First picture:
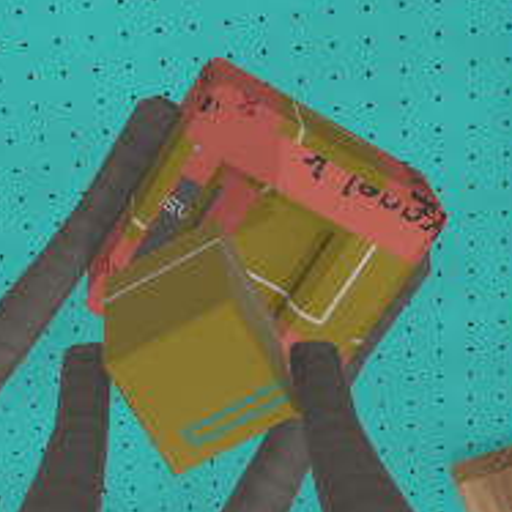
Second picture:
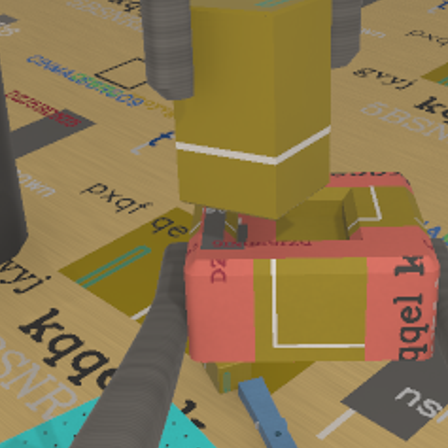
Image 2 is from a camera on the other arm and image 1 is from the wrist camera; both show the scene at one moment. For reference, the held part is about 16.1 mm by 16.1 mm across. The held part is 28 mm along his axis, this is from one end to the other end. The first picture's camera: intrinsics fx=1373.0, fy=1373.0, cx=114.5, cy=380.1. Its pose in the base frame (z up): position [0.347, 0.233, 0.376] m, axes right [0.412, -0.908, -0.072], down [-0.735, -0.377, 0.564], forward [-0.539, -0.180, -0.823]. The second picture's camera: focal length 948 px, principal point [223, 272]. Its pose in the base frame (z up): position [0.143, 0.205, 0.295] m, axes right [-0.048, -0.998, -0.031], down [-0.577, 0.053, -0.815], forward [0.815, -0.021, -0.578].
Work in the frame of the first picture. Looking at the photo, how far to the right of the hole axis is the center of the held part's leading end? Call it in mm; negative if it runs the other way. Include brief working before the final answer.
Tip at [190, 297], hole at [247, 260]
Gap along the axis ≈ 5.8 mm
Pushed straight in, it lands at [188, 279]
Its miss has a component of 60.6 px to the left
Scale that way ≈ 7.6 px/mm
Offset = 60.6 / 7.6 = 8.0 mm
So: -8.0
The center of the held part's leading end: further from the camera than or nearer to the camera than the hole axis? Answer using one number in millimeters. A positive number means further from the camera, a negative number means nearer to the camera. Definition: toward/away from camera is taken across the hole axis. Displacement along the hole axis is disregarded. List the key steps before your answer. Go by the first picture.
The first picture: tip at [190, 297], hole at [247, 260]
The second picture: tip at [255, 194], hole at [291, 213]
Let g be the gap along the axis, d the offset away from the first picture's camera, and s the offset to the right in the first picture
s ≈ -8.0 mm
In the first picture it looks 3.1 mm out along the axis: 0.38 g + 0.92 d + 0.05 s = 3.1
In the second picture it looks 2.8 mm out along the axis: 0.92 g - 0.31 d + 0.26 s = 2.8
Solving: g = 5.8 mm, d = 1.4 mm
So: 1.4
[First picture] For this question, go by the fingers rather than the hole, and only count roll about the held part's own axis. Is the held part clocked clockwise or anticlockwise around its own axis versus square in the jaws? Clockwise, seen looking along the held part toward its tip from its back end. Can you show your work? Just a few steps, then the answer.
Across its tip, its midline runs from [139, 324] to [242, 269]
Square in the fingers, that would run from [131, 298] to [249, 295]
So it's rolled about 29° anticlockwise
So: anticlockwise
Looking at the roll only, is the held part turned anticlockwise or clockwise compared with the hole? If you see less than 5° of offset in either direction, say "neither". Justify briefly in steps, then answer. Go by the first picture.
Across its tip, its midline runs from [139, 324] to [242, 269]
Matched to the hole, that would run from [160, 343] to [220, 248]
So it's rolled about 30° clockwise
So: clockwise
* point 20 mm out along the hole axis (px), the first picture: [259, 323]
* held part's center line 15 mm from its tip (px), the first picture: [196, 344]
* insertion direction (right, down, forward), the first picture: [0.01, -0.45, 0.89]
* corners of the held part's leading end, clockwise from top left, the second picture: [184, 202], [238, 171], [325, 186], [275, 220]
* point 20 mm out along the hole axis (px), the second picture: [290, 86]
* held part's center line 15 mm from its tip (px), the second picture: [253, 93]
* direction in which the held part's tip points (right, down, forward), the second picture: [0.04, 0.90, 0.43]
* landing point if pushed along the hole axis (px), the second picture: [256, 230]
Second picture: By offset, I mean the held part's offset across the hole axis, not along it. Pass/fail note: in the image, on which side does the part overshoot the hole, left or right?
Left
